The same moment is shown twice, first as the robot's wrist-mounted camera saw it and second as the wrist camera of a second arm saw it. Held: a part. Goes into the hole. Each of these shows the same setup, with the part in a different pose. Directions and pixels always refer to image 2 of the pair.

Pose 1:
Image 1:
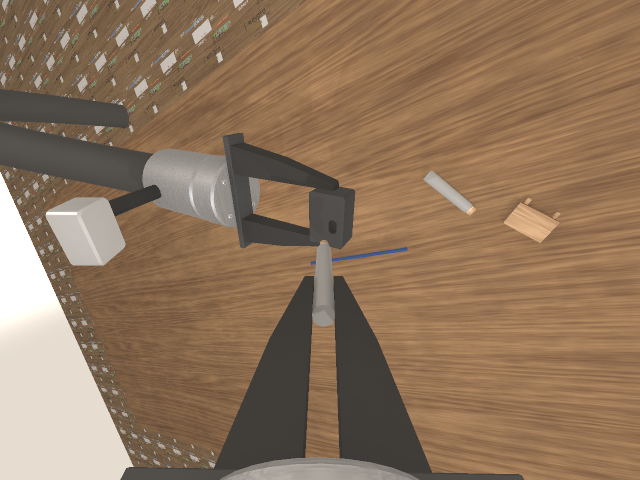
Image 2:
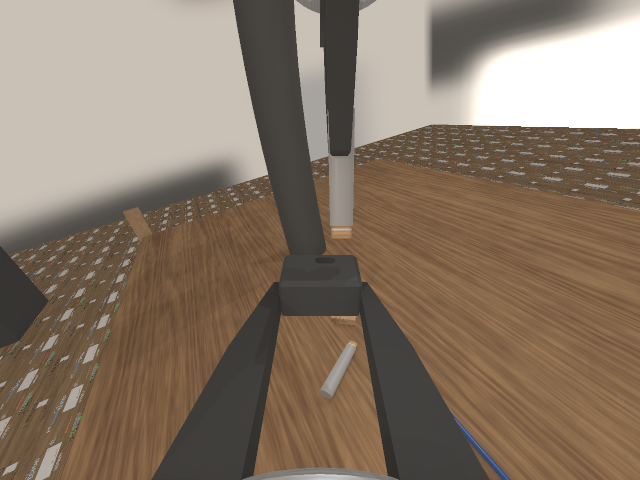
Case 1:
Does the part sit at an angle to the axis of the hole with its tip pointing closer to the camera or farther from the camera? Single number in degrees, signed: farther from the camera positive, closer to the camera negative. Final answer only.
-27

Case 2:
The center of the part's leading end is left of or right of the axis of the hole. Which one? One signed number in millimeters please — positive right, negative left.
9.3

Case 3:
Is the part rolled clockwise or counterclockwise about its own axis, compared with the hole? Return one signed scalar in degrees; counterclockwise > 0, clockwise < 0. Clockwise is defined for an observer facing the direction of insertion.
0
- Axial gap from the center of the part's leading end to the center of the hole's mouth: 14.7 mm

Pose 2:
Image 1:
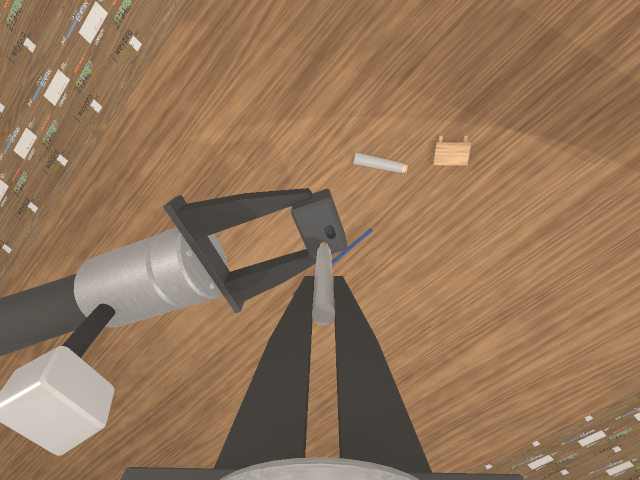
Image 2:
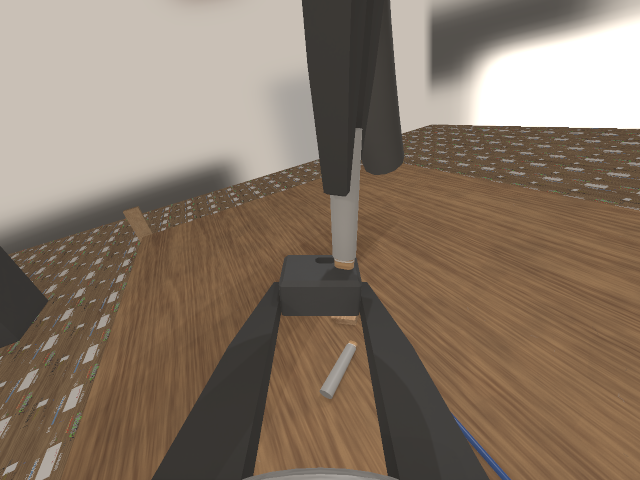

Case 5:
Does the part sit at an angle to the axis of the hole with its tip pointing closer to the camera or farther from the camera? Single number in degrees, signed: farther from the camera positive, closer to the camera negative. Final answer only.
0

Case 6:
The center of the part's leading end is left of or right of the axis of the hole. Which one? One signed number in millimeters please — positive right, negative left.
11.2

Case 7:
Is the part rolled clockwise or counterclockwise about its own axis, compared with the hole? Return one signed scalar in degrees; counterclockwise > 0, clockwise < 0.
-20
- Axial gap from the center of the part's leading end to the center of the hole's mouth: 1.6 mm

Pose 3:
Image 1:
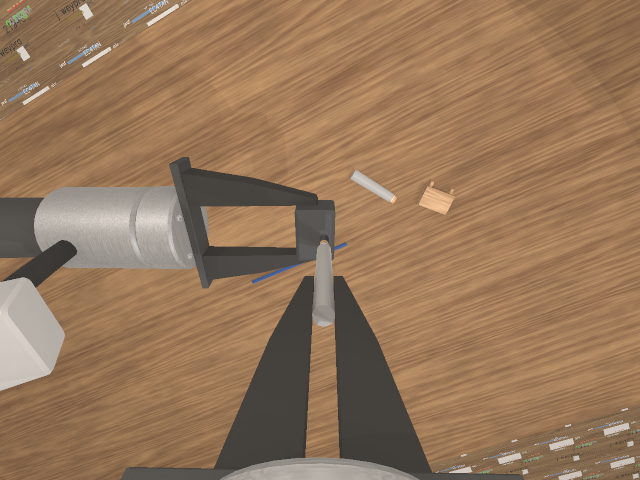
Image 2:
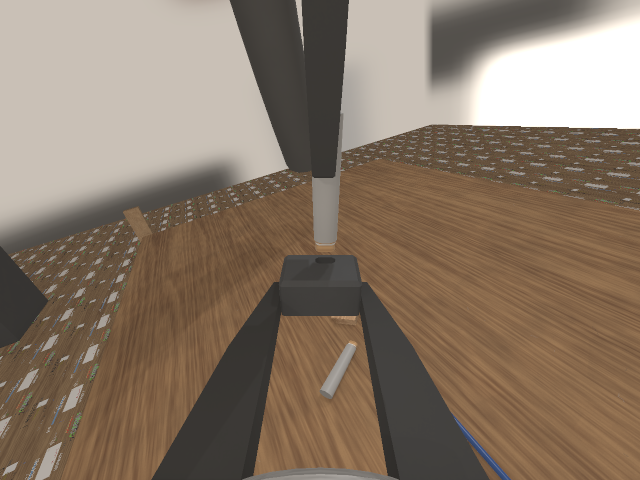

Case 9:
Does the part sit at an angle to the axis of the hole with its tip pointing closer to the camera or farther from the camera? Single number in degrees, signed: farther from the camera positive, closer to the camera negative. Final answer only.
0

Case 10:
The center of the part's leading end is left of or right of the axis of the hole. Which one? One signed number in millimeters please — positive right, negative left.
0.0

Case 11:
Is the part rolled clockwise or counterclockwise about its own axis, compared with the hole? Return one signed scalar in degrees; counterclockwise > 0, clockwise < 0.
0
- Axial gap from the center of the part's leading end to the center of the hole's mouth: 7.4 mm

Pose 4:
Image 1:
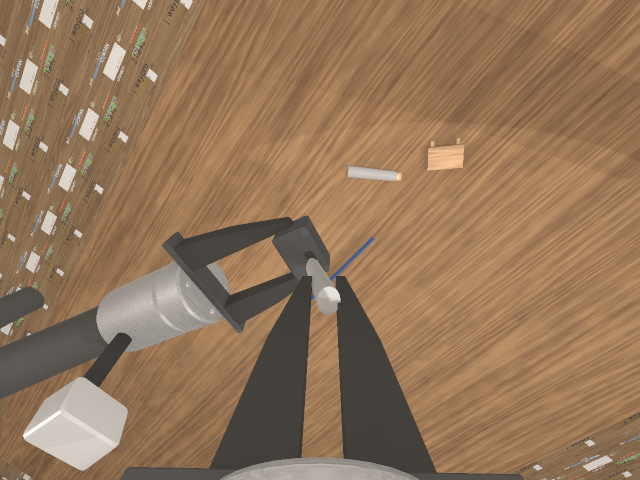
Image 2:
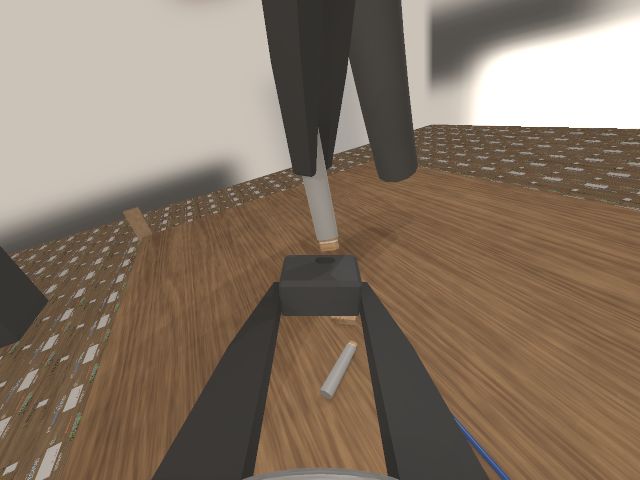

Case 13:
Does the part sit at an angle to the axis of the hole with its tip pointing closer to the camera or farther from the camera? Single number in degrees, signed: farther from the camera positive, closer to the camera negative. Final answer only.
-19

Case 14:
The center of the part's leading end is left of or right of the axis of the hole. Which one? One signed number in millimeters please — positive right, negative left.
2.9

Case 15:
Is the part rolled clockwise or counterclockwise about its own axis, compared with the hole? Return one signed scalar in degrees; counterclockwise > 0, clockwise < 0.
-26
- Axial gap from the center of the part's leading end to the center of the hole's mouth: 7.3 mm

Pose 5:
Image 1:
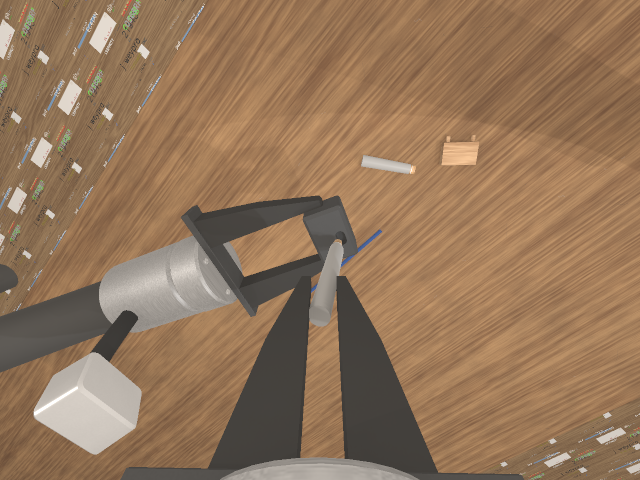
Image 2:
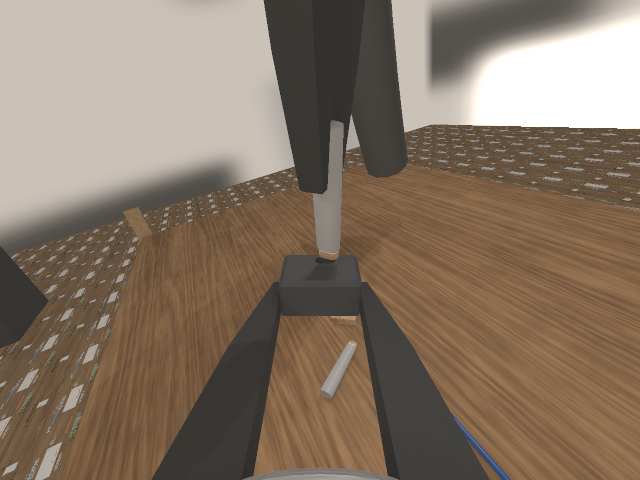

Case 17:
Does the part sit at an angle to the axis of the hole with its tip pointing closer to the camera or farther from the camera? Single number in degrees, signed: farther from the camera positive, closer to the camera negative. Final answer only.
10

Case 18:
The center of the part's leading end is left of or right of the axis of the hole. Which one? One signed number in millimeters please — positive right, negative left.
2.1

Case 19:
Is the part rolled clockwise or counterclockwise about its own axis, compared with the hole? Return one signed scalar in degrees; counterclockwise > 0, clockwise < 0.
-22
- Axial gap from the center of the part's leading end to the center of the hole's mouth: 5.5 mm

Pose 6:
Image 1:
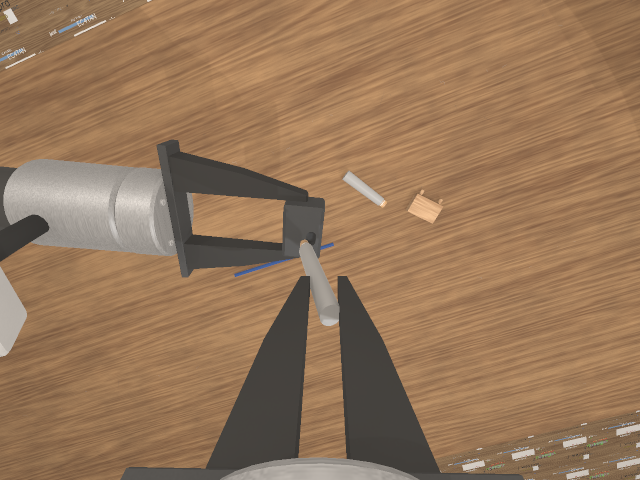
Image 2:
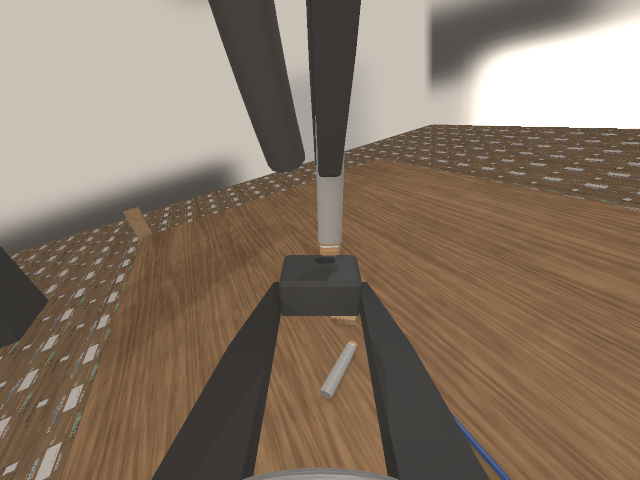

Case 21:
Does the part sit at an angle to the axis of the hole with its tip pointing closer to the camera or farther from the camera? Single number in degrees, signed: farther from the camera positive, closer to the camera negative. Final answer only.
-15

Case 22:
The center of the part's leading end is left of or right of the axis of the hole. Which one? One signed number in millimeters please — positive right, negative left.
2.6

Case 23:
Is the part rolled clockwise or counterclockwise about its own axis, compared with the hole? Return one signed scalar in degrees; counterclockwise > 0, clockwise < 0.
5
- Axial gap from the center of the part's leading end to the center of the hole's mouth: 7.2 mm
